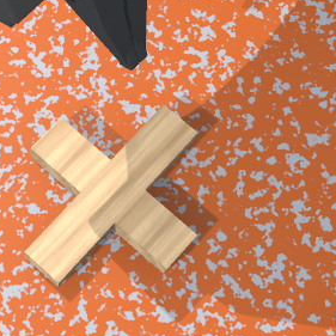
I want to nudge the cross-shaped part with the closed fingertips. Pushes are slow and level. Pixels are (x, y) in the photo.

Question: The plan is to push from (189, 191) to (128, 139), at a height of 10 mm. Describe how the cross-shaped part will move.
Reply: It slides, and turns counterclockwise by about 30° (seen from above).
